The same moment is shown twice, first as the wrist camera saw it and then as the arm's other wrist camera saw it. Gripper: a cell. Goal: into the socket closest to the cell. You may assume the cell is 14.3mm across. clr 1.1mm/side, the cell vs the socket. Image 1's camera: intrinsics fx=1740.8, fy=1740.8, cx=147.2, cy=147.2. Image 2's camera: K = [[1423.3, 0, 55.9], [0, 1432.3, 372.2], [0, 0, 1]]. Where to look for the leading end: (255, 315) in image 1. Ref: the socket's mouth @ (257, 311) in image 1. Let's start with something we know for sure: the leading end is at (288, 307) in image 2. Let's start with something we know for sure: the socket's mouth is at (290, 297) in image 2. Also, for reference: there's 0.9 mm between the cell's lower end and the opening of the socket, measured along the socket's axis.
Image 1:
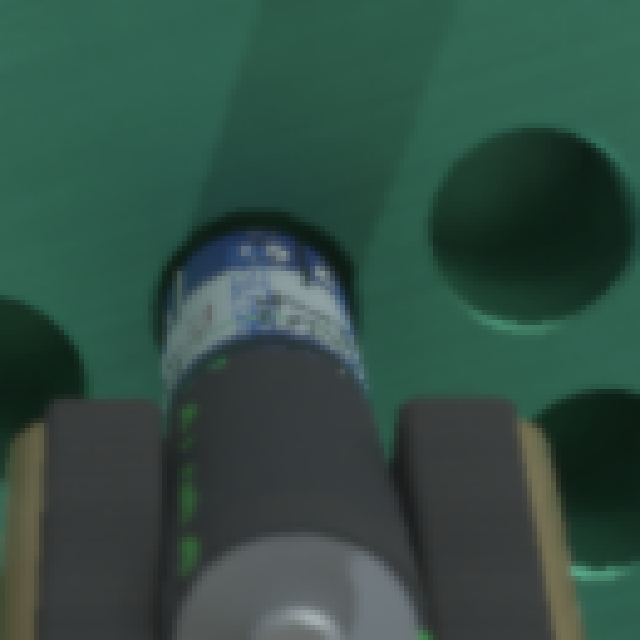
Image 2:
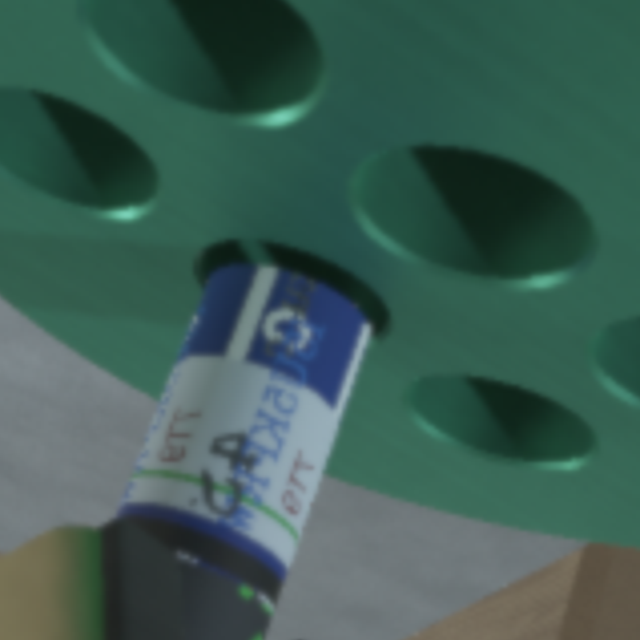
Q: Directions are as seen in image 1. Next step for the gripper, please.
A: It's lined up and straight, so push it straight in.
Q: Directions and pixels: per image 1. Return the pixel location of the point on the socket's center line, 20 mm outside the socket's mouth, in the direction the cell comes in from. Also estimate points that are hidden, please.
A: (272, 411)
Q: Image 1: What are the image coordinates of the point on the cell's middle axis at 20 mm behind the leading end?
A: (267, 415)
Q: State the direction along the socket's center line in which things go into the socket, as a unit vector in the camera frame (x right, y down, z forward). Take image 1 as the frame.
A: [0.01, -0.26, 0.97]
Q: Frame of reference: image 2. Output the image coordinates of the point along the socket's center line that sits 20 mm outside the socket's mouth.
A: (210, 509)
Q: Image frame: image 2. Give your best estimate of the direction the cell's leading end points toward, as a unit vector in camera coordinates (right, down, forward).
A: [0.37, -0.87, 0.33]
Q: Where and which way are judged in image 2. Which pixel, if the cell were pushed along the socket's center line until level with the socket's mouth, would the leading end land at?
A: (291, 298)
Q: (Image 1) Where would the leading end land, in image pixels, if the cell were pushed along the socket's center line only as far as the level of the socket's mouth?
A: (254, 311)
